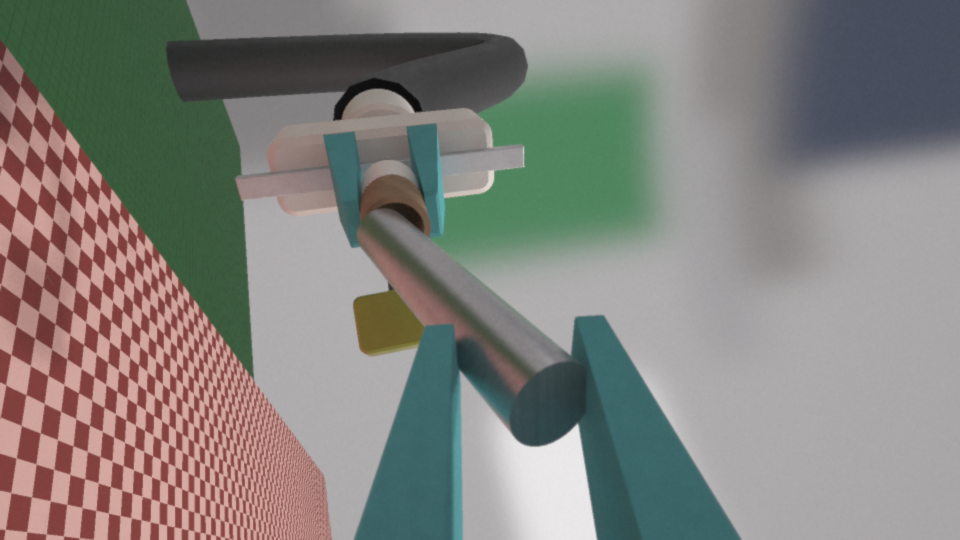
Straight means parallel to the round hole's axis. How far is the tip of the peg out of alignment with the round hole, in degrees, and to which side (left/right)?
15 degrees, left

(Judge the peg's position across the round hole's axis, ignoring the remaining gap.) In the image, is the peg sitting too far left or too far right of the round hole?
Left

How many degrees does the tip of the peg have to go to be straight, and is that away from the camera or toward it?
2°, toward the camera

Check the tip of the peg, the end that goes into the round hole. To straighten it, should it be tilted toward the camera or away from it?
Toward the camera

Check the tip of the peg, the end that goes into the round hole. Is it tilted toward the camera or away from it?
Away from it
